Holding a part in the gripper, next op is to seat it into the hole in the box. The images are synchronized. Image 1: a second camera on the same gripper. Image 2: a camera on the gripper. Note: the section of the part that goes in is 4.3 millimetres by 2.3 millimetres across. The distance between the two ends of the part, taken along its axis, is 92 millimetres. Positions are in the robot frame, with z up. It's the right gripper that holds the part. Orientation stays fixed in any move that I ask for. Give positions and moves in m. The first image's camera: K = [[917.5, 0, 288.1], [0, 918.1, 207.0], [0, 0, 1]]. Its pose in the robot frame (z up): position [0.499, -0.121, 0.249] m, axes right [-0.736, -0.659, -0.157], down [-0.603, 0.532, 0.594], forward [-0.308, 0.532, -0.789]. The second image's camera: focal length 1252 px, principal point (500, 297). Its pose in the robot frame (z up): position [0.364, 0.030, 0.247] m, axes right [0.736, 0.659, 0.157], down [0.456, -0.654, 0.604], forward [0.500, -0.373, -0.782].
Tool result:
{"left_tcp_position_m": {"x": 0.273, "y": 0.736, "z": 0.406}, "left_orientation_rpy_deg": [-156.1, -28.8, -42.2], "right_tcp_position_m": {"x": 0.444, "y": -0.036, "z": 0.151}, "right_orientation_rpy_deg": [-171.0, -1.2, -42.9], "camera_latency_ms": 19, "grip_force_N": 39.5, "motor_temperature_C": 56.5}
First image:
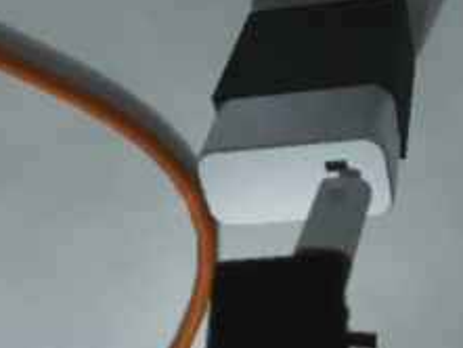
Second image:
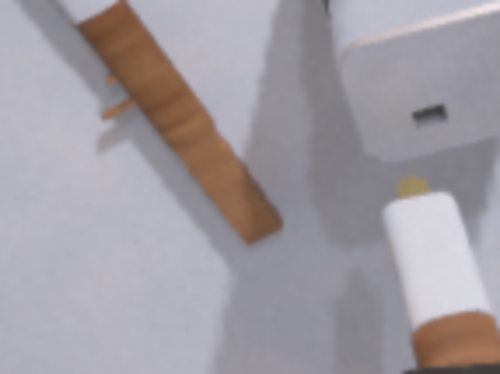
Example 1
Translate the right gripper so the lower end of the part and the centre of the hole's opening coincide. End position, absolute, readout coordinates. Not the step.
{"x": 0.444, "y": -0.029, "z": 0.143}
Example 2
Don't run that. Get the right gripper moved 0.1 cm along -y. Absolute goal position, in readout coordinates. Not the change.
{"x": 0.444, "y": -0.037, "z": 0.151}
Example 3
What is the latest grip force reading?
39.5 N
